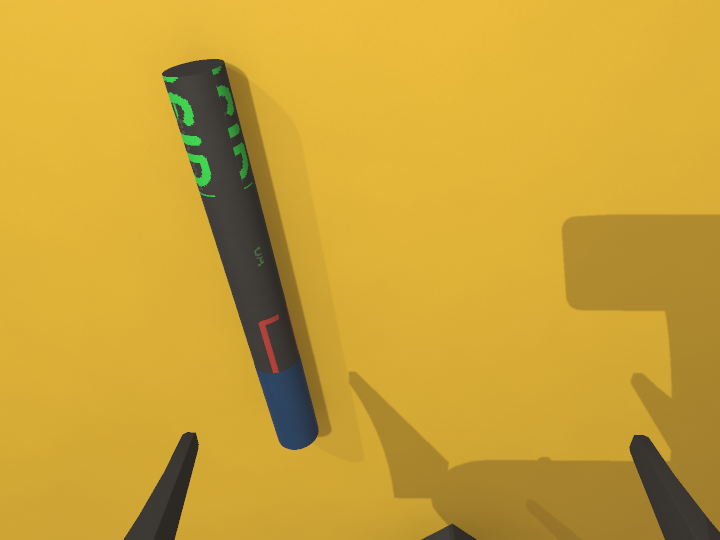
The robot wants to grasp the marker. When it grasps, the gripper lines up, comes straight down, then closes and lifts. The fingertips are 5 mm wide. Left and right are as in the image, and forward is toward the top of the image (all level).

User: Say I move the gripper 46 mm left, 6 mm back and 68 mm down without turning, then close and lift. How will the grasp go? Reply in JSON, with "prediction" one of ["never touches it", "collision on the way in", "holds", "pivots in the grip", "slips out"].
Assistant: {"prediction": "holds"}

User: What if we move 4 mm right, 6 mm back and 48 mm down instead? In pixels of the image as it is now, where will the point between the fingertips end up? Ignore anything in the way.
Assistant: (414, 324)

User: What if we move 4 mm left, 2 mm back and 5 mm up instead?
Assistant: (397, 464)

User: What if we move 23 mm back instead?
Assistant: (407, 503)

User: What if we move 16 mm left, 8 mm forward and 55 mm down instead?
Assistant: (348, 270)
